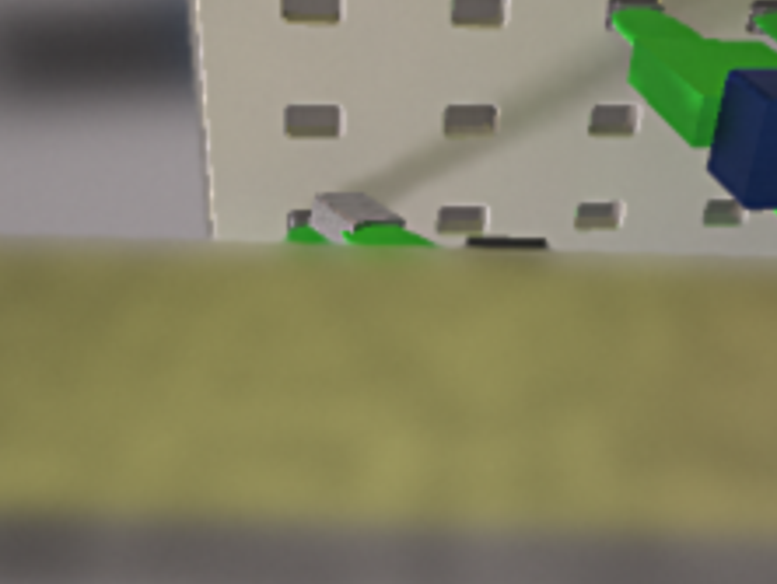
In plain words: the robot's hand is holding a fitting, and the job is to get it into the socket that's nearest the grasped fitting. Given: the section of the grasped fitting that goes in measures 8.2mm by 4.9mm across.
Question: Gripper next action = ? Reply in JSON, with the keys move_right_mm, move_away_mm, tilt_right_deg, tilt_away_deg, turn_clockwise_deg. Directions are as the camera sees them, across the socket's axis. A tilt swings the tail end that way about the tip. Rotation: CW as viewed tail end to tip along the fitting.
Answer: {"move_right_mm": -1.3, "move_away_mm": -1.0, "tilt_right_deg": -27, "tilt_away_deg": -1, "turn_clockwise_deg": -11}
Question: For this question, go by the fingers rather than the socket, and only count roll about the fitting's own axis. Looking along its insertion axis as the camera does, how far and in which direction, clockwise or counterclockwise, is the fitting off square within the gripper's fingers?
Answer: It's 15° clockwise off square in the fingers.
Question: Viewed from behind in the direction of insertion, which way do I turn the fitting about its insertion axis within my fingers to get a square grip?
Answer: Anticlockwise
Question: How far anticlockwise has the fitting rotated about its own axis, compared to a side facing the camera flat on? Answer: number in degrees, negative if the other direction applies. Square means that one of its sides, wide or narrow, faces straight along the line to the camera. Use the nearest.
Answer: 32
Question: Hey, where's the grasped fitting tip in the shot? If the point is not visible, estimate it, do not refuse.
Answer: (336, 208)
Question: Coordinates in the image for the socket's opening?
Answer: (314, 122)
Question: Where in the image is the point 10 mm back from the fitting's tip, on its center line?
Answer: (376, 236)
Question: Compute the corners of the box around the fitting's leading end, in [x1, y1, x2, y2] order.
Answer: [309, 191, 362, 225]
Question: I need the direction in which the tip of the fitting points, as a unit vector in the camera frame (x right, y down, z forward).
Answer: [-0.65, -0.39, 0.66]
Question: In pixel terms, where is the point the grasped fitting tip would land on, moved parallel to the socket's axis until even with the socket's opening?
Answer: (323, 126)
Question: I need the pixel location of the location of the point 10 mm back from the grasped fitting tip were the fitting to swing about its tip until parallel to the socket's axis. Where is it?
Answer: (342, 244)
